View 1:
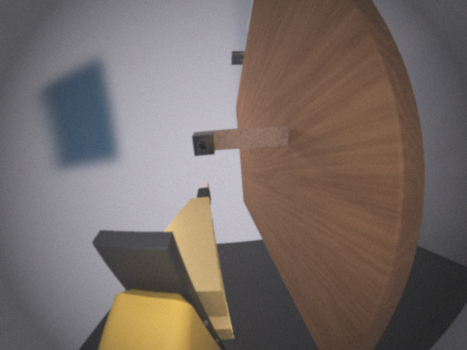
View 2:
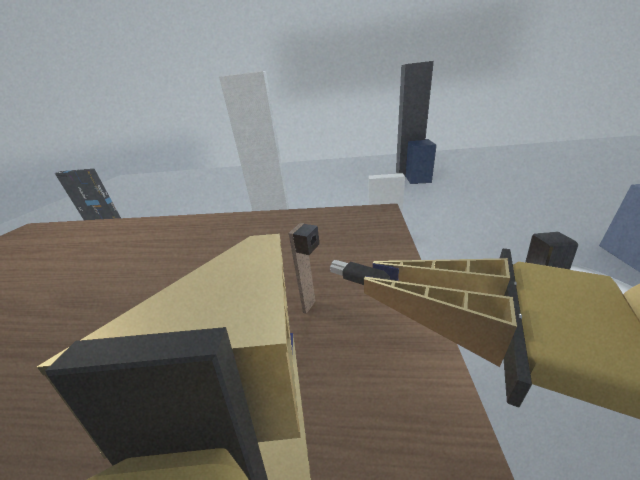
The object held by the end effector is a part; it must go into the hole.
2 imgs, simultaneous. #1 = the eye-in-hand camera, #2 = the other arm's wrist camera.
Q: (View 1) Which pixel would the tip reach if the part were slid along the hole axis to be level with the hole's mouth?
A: (208, 170)
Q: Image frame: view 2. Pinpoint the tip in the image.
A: (333, 265)
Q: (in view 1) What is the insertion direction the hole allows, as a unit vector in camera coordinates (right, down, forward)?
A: [-0.06, -0.42, 0.91]
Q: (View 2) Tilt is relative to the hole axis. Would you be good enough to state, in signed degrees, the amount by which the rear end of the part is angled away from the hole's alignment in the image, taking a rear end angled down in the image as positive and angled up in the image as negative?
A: +3°
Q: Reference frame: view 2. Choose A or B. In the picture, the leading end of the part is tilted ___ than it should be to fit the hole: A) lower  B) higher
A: B
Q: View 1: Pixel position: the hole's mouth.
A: (203, 145)
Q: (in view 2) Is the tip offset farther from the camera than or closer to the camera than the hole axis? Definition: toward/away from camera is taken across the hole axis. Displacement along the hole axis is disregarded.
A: closer
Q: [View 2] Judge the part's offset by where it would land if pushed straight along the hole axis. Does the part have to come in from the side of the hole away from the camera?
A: No
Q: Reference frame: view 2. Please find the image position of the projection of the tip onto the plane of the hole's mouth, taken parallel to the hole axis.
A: (298, 258)
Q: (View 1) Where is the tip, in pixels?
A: (205, 185)
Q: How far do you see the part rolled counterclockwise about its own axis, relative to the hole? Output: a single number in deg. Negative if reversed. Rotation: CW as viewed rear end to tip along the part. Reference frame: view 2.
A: 0
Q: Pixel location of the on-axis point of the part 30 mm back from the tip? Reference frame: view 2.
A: (361, 274)
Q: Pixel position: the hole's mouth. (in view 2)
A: (313, 240)
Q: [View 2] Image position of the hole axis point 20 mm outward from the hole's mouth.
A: (329, 243)
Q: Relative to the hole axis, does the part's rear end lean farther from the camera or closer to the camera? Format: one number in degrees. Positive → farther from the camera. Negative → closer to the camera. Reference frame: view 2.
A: -6
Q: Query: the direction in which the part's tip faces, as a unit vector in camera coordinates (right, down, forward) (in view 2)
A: [-0.82, -0.20, 0.53]
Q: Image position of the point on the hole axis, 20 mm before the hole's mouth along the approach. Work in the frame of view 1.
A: (201, 150)
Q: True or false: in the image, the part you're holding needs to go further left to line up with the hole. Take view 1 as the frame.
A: True
